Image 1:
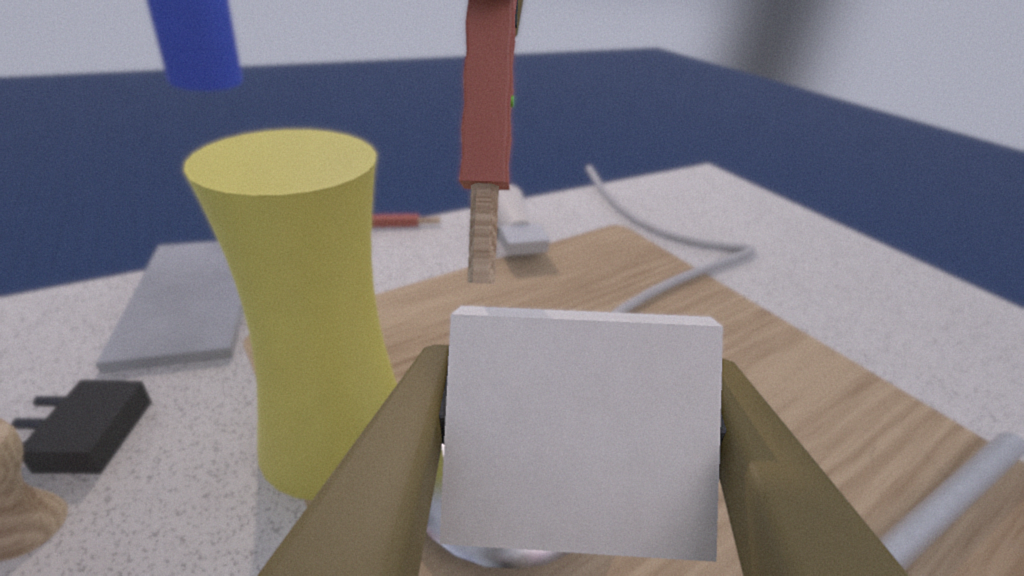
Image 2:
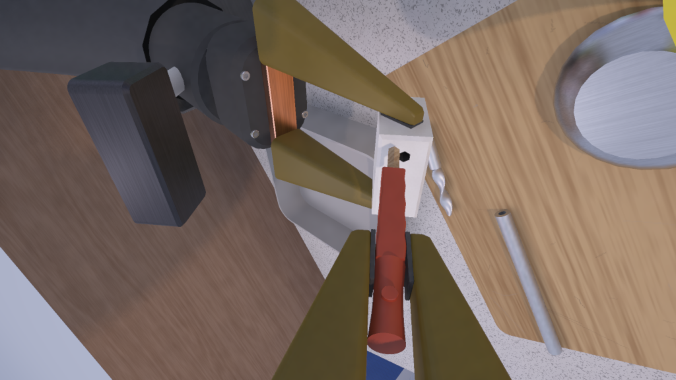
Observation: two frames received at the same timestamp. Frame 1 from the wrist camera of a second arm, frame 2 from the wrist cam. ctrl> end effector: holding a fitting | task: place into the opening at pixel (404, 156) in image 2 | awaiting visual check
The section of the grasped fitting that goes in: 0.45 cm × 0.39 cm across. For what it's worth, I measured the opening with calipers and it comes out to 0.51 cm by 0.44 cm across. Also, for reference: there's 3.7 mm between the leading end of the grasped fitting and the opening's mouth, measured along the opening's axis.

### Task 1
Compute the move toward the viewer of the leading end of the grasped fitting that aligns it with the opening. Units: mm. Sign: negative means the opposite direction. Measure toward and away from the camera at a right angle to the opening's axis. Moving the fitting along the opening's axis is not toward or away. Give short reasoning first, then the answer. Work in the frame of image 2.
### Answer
Image 2: tip at (393, 151), opening at (404, 156)
Image 1: tip at (481, 283), opening at (509, 308)
Let g be the gap along the axis, d the offset away from image 2's camera, and s the offset to the right in image 2
s ≈ -3.6 mm
In image 2 it looks -2.3 mm out along the axis: 0.56 g + 0.83 d + 0.02 s = -2.3
In image 1 it looks 3.7 mm out along the axis: 1.0 g - 0.01 s = 3.7
Solving: g = 3.7 mm, d = -5.2 mm
So: -5.2
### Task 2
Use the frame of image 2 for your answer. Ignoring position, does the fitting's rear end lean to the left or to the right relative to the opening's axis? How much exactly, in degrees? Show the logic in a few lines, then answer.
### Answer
Tip at (393, 151)
50 mm back along its center line: (389, 258)
If it were straight, that would be at (398, 260)
The difference has a component of 9.3 px to the left
At about 4.06 px/mm, that's 9.3 / 4.06 = 2.3 mm
Its rear end leans asin(2.3 / 50) = 3° that way, so its tip points to the right
So: Left, 3°
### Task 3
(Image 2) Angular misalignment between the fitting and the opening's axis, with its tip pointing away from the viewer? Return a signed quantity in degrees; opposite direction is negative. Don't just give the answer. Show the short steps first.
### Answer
Tip at (393, 151)
50 mm back along its center line: (389, 258)
If it were straight, that would be at (398, 260)
The difference has a component of 1.4 px toward the viewer
At about 2.63 px/mm, that's 1.4 / 2.63 = 0.5 mm
Its rear end leans asin(0.5 / 50) = 1° that way, so its tip points away from the viewer
So: 1
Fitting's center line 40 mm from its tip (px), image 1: (491, 34)
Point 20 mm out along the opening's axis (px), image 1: (514, 190)
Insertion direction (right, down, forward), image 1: [-0.04, 1.00, -0.04]
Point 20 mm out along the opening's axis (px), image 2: (407, 190)
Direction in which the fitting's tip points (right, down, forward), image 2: [0.15, -0.62, 0.77]
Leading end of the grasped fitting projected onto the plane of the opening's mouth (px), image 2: (393, 145)
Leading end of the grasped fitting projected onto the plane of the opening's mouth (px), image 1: (480, 306)
